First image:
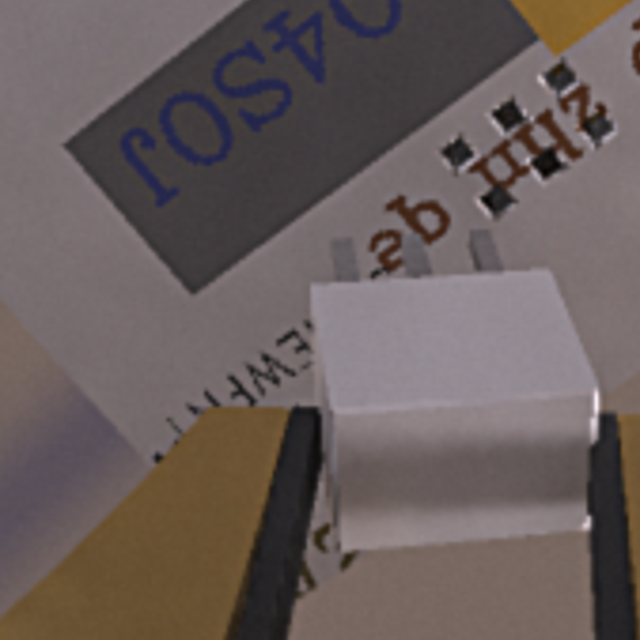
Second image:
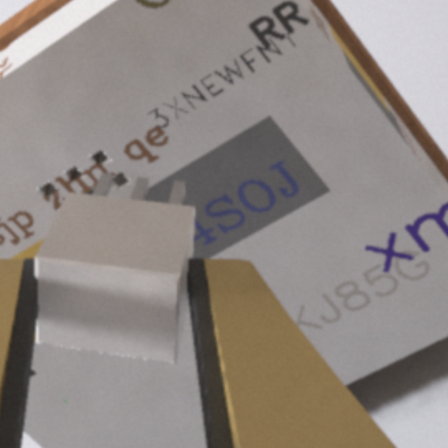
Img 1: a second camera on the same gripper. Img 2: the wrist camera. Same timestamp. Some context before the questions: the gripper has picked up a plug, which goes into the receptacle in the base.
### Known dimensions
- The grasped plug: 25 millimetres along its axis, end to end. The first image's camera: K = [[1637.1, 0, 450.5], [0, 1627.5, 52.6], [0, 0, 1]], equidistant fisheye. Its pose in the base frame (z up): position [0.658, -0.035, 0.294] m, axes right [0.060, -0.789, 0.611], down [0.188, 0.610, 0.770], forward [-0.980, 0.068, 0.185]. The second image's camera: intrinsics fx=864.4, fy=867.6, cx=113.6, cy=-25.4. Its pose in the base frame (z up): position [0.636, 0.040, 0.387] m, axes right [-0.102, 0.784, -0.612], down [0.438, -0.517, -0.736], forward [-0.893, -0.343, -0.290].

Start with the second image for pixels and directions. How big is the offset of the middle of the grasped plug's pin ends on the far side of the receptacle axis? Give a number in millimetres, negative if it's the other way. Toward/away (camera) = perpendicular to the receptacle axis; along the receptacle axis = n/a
-7

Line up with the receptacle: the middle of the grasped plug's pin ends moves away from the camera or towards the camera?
Away

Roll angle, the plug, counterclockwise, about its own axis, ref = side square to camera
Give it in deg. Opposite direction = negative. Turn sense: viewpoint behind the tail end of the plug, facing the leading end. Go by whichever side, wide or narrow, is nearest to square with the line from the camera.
15

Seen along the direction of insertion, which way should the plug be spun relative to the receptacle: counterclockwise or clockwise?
It should be spun counterclockwise.

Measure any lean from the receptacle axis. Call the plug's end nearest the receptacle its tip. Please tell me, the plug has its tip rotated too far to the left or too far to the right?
Too far to the right.

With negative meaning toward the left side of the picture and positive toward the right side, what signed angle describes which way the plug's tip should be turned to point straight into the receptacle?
-9°

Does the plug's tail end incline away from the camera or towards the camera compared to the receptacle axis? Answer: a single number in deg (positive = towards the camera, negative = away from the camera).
8

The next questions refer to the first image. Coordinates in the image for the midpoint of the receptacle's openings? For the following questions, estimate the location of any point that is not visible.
(527, 141)

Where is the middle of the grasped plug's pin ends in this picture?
(410, 272)

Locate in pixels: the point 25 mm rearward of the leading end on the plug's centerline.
(464, 472)

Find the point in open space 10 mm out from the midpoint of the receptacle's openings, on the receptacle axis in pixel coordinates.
(534, 179)

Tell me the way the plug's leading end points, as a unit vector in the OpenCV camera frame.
[-0.15, -0.38, 0.91]

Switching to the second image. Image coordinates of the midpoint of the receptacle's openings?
(84, 185)

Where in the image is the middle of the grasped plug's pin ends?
(142, 199)

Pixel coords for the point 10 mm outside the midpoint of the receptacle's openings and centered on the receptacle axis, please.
(78, 229)

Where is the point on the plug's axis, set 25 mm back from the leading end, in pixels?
(106, 310)

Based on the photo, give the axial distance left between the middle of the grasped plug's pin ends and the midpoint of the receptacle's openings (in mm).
12 mm

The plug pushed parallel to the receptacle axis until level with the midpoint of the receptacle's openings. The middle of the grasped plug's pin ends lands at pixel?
(144, 150)

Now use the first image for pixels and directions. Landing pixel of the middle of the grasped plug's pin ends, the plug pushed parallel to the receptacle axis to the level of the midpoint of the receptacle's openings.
(413, 222)

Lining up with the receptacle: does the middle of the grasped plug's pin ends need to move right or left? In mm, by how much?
Right, 10 mm

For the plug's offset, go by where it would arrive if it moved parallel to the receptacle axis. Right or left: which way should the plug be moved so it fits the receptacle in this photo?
right

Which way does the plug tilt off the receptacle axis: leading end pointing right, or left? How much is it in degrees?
Left, 8°

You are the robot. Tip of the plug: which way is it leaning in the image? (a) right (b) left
b
